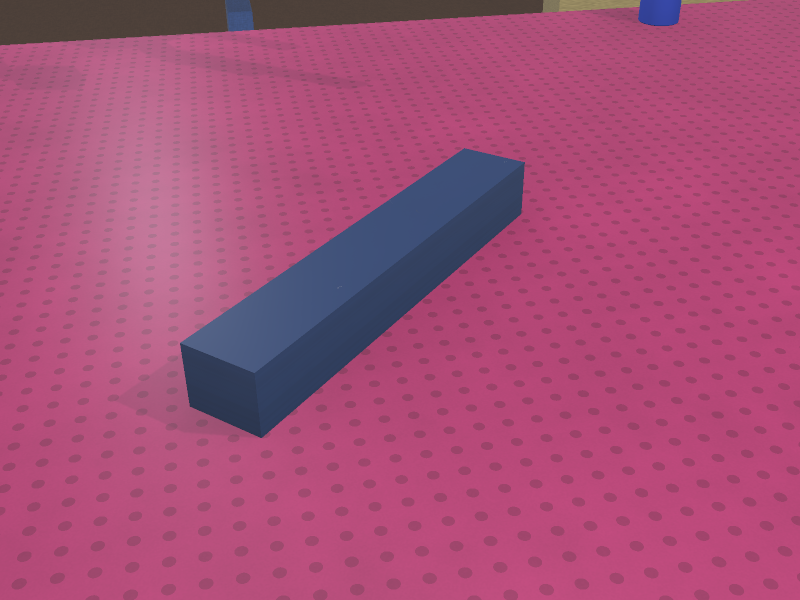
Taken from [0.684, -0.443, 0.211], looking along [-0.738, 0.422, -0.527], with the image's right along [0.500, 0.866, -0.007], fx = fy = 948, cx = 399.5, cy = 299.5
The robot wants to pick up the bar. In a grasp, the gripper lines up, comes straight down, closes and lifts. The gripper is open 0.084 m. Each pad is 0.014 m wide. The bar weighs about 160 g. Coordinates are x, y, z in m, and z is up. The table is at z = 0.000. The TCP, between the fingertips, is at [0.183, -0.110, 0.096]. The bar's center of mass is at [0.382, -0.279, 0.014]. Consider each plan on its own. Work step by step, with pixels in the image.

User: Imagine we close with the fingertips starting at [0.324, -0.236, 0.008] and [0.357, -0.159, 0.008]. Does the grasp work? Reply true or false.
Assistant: Open fingertips: [401, 203] and [570, 193]
Their height above the table: 0.008 m
Way in: clear.
The fingers overlap it by 0.019 m from their tips.
They meet a corner or a slope.
That's too steep for friction to hold.
Answer: false

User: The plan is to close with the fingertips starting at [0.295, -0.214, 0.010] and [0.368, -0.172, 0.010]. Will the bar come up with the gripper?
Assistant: Open fingertips: [410, 168] and [563, 204]
Their height above the table: 0.010 m
Way in: clear.
The fingers overlap it by 0.017 m from their tips.
Width at the pads: 0.032 m
Once gripped, the pads press on it head-on.
Weight: about 160 g
Center of mass: [381, 266], 0.098 m horizontally from the middle of where it's gripped
The pads can hold that.
Answer: Yes

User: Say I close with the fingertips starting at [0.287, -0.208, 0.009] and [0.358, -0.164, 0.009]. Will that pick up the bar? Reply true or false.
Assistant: Open fingertips: [411, 164] and [564, 195]
Their height above the table: 0.009 m
Way in: clear.
Between the pads: nothing. They close 0.002 m to the side of it.
Answer: false
